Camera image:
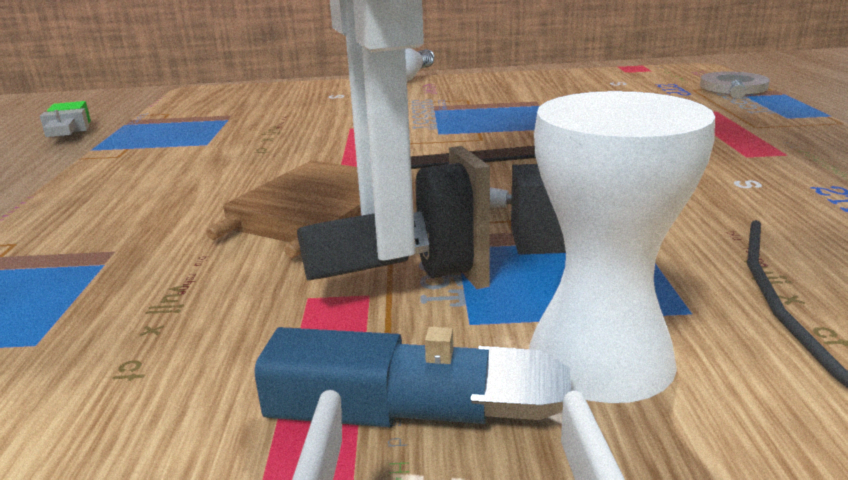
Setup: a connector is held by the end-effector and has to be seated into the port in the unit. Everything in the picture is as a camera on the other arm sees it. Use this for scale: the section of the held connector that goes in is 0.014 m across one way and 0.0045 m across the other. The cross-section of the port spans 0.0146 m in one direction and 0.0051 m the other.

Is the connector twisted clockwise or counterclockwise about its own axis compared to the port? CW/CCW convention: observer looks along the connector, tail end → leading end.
counterclockwise
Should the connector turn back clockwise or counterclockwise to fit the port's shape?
clockwise
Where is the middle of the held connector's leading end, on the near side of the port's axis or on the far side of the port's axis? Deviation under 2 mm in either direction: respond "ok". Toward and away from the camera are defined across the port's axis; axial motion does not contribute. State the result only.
near side
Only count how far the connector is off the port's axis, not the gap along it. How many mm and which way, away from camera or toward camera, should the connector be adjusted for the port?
3.3 mm away from the camera.
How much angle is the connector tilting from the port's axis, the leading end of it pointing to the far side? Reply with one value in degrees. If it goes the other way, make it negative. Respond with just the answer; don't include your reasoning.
3
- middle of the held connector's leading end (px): [424, 231]
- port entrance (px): [425, 238]
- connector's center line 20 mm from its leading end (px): [369, 241]
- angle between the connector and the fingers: 89°
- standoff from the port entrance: 0.8 mm
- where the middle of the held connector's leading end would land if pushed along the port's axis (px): [426, 230]
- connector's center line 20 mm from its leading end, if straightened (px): [368, 241]
